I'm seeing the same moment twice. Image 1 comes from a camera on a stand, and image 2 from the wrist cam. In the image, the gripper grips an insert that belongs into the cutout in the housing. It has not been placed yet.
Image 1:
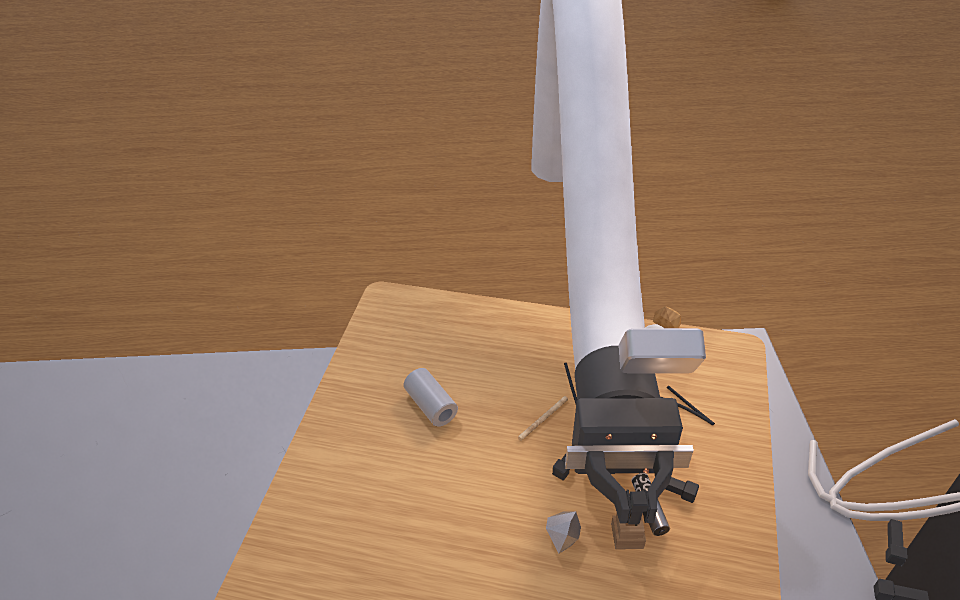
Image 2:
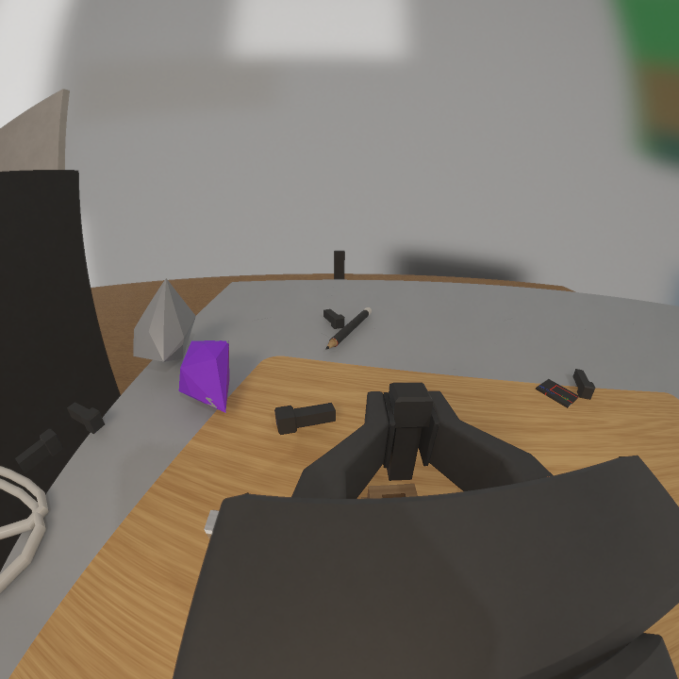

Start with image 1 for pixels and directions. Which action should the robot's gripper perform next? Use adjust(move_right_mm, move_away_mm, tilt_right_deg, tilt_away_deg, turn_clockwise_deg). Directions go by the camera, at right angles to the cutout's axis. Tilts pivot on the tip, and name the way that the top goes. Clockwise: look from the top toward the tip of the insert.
adjust(-1.4, 5.5, -2, 5, -1)
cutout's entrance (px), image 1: (630, 520)
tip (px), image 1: (633, 519)
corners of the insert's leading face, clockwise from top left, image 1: (626, 514), (637, 514), (639, 524), (628, 524)
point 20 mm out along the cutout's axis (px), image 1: (634, 506)
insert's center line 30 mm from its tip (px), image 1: (638, 500)
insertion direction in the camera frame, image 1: [0.01, 0.73, 0.68]
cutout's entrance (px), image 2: (395, 503)
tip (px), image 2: (398, 472)
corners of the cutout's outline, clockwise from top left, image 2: (381, 494), (405, 493), (409, 511), (384, 513)
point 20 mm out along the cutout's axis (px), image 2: (403, 468)
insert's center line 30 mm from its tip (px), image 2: (409, 401)
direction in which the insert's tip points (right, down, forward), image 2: [-0.02, 0.95, 0.32]
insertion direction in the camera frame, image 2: [-0.01, 0.91, 0.41]
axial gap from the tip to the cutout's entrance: 11.4 mm
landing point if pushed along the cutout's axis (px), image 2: (394, 491)
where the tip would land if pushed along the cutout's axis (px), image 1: (631, 527)
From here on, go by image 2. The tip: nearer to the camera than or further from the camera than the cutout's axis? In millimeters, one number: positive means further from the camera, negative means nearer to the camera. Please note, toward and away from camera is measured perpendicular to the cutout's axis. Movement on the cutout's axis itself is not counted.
5.5
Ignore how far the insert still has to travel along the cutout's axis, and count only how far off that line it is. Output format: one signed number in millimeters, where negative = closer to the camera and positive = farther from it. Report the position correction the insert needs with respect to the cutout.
-5.5
